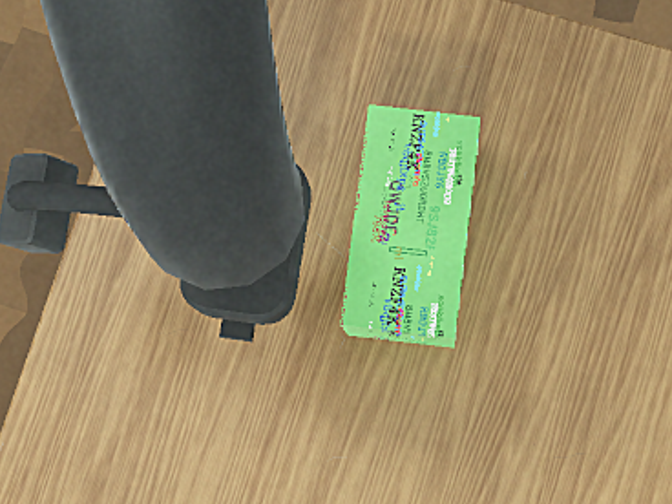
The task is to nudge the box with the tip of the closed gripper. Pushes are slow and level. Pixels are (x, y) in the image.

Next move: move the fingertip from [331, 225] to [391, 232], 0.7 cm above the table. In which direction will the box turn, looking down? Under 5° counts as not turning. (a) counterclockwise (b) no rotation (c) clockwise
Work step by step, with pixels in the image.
In the image, it goes mostly right.
The center of mass is at [412, 229]. Projected to the push's height, it's at [413, 236].
The push's line passes through the center of mass.
Pushing right, through the center of mass, slides it with almost no turn.
Answer: b
